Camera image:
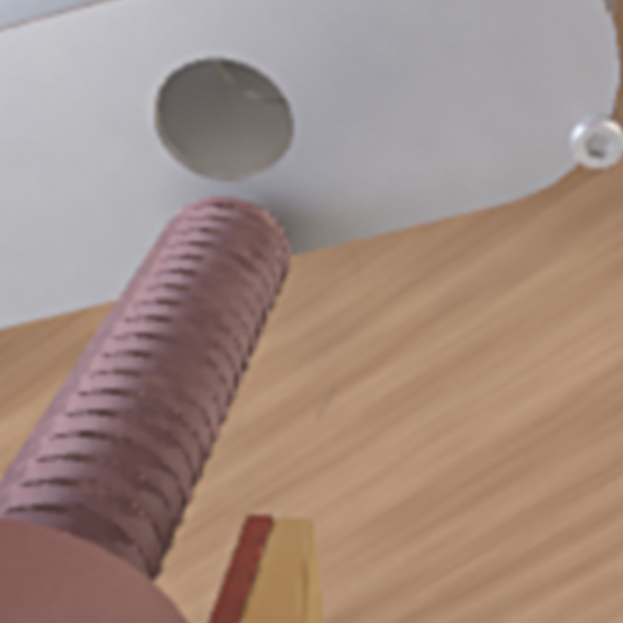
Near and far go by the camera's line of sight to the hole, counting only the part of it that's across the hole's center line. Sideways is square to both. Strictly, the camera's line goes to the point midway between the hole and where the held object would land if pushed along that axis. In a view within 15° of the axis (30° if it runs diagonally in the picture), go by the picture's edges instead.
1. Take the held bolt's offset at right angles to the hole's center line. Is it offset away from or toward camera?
Away
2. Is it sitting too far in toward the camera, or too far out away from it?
Too far out away from it
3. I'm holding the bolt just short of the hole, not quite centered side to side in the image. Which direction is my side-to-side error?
Rightward.
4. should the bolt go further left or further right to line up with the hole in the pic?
further left
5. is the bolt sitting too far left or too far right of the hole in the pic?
too far right
